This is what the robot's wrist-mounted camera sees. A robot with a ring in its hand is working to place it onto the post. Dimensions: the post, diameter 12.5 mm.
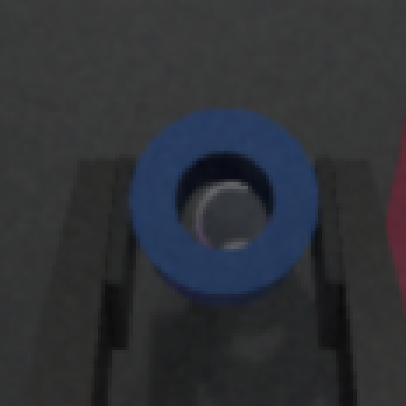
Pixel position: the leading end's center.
[224, 223]

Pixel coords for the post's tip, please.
[235, 220]

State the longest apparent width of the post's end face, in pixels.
68 px

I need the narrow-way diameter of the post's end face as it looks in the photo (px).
68 px

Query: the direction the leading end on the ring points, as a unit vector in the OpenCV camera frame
[0.00, 0.14, 0.99]

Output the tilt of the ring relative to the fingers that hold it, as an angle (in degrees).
52°

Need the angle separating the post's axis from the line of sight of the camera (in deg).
2°

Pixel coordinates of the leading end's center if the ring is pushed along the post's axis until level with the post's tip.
[225, 225]

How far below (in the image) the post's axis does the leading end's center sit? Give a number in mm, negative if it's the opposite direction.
0.7

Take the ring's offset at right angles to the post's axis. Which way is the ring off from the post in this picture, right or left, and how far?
Left, 1.6 mm

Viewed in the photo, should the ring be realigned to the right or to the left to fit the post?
Right

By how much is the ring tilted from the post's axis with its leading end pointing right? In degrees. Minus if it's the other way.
-1

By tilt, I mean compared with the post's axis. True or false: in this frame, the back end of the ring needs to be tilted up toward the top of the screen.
False

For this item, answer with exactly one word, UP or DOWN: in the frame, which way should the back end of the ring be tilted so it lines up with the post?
DOWN
